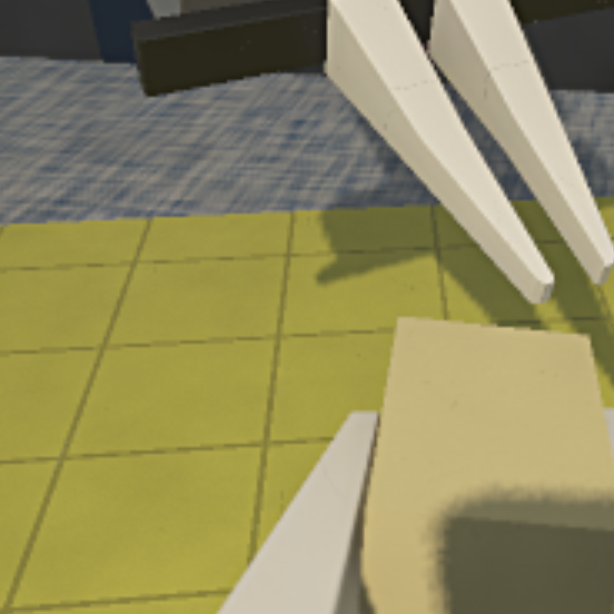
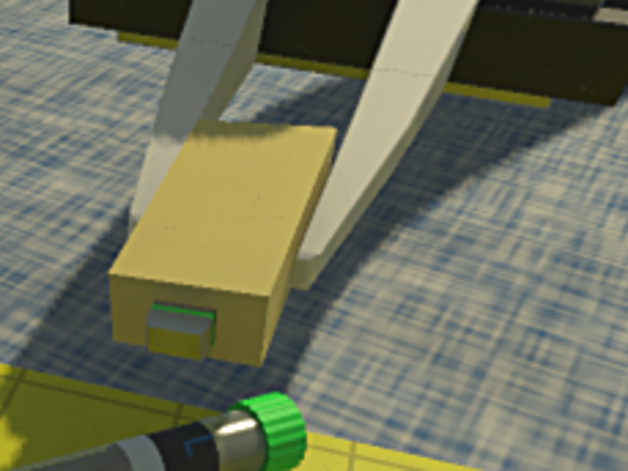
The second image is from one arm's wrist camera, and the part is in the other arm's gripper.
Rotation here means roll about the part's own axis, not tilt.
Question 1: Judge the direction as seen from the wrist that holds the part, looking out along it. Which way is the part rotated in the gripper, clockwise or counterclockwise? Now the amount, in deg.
Clockwise, 7 degrees

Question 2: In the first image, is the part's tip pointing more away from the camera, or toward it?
Away
